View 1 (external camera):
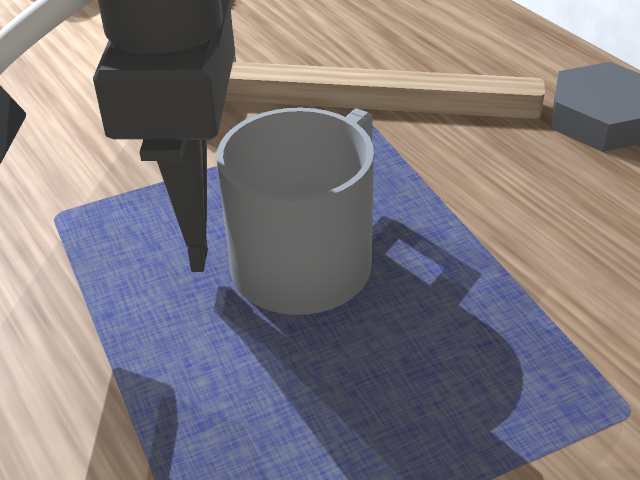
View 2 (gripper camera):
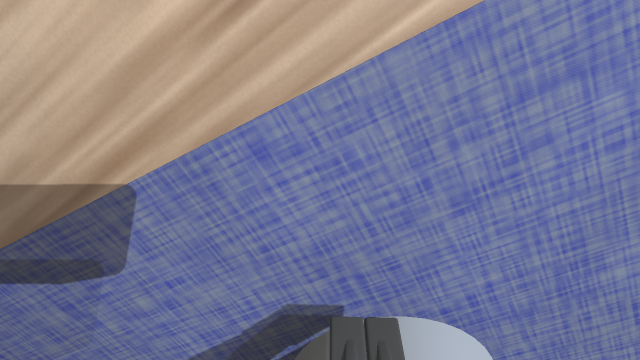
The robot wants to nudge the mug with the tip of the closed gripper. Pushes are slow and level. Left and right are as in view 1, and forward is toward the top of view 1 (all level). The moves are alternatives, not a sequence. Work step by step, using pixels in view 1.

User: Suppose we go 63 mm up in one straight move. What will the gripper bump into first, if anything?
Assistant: Path of the gripper's tip: [199, 260] to [186, 171]
Height above the table: 16 mm to 79 mm
Nothing is in the way.
Answer: Nothing

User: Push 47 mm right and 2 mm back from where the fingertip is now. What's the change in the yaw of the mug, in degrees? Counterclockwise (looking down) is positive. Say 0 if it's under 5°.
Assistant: Center of mass: [304, 214]
Path: [199, 260] to [282, 261]
Looking along the push, its line passes 20 mm right of the center of mass.
Pushing on the right turns it counterclockwise.
Answer: 13

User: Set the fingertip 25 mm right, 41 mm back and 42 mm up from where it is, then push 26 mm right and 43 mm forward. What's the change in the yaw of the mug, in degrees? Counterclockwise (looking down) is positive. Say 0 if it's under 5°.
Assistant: Center of mass: [304, 214]
Path: [231, 253] to [285, 198]
The line of the push goes through the center of mass.
That leaves almost no lever to turn it.
Answer: 0

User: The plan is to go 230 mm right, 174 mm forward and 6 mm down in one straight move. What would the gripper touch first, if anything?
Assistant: Path of the gripper's tip: [199, 260] to [547, 94]
Height above the table: 16 mm to 9 mm
After 7 mm, a finger hits the mug at [218, 151].
Answer: The mug

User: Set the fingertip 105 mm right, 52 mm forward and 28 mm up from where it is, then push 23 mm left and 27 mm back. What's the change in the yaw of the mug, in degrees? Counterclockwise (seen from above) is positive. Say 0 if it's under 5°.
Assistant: Center of mass: [304, 214]
Path: [380, 162] to [341, 192]
Looking along the push, its line passes 12 mm left of the center of mass.
Pushing on the left turns it clockwise.
Answer: -12
